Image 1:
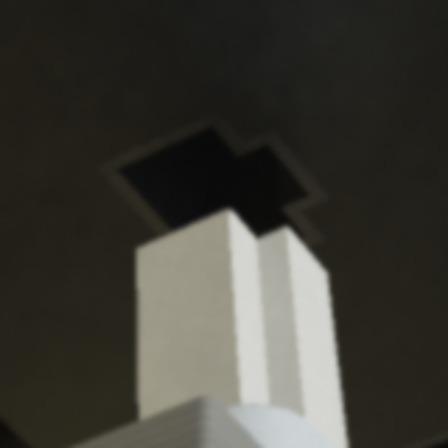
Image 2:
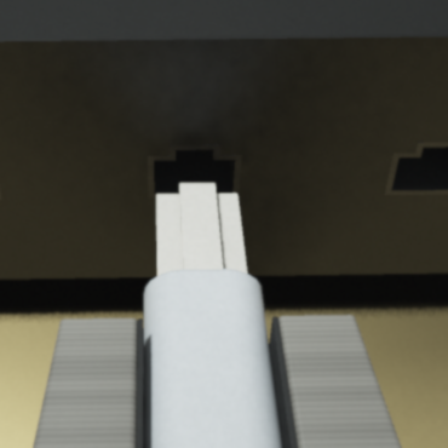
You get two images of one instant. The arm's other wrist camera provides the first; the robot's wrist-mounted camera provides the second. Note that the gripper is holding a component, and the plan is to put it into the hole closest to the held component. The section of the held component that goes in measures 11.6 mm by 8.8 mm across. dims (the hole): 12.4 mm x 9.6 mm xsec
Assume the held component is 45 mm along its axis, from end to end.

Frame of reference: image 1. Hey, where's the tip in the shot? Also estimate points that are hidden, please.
[230, 279]
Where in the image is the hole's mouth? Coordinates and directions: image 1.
[212, 202]
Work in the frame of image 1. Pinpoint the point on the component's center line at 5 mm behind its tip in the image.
[234, 344]
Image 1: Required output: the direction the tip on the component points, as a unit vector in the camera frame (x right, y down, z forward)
[-0.01, -0.56, 0.83]
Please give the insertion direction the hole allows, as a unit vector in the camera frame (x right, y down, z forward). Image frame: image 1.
[-0.01, -0.56, 0.83]
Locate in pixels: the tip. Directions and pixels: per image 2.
[196, 208]
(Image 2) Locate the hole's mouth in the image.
[194, 176]
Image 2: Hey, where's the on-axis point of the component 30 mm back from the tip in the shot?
[209, 413]
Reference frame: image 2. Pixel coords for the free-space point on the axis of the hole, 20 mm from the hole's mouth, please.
[201, 290]
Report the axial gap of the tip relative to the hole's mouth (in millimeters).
7.0 mm
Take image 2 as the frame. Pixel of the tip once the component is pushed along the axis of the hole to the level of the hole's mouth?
[194, 172]
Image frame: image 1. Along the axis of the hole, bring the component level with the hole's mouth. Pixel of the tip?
[224, 197]
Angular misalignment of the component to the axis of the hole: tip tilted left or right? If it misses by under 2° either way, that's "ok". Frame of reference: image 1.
ok
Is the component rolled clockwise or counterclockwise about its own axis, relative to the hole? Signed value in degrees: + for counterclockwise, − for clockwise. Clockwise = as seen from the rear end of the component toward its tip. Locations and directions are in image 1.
0
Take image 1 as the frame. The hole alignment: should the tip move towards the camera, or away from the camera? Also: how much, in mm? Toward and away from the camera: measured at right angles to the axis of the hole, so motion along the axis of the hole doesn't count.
Away, 0.5 mm
